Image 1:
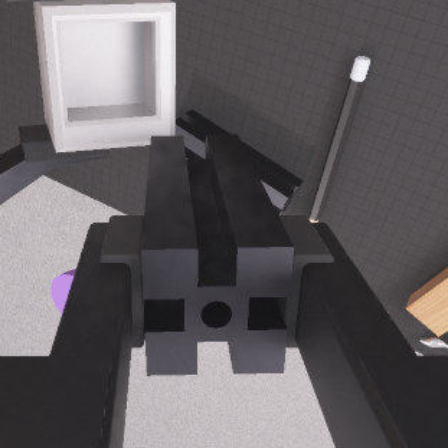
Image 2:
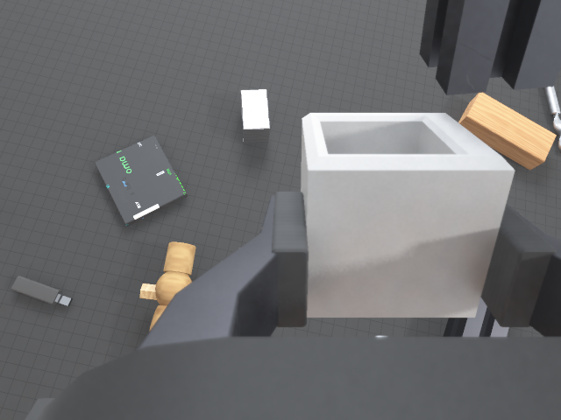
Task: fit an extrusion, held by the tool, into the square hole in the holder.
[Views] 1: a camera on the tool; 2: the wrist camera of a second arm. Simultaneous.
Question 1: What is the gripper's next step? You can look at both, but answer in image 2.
Tilt the extrusion's tail end 15.3 deg away from the camera, pivoting on its leading end. Move the extrusion 24.1 mm left and 36.1 mm toward the camera. Then push it straight in.
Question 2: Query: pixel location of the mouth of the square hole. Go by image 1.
(111, 73)
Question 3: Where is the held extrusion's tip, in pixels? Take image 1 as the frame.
(194, 177)
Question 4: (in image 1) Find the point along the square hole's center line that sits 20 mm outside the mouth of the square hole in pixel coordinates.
(123, 86)
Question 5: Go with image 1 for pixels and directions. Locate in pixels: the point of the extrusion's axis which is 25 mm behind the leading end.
(197, 199)
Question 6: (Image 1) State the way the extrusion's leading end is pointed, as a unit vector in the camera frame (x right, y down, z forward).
[-0.01, -0.44, 0.90]
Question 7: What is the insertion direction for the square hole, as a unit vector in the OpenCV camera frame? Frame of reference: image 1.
[-0.26, -0.50, 0.83]
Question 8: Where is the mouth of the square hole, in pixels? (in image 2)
(381, 132)
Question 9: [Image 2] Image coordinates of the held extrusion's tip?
(480, 68)
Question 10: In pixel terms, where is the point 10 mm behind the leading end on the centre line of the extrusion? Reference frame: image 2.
(488, 36)
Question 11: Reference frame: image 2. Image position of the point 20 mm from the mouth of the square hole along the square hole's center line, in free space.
(390, 54)
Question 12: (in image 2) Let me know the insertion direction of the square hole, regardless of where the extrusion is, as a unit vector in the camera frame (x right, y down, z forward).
[0.00, 0.89, 0.46]
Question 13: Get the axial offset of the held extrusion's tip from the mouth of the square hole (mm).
12.4 mm
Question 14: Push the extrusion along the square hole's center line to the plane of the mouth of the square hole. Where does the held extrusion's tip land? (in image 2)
(472, 108)
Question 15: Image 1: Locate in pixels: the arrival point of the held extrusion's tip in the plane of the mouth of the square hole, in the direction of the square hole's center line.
(184, 165)
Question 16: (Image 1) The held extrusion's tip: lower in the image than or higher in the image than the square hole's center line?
Lower
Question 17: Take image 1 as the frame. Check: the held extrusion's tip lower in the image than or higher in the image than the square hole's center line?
Lower
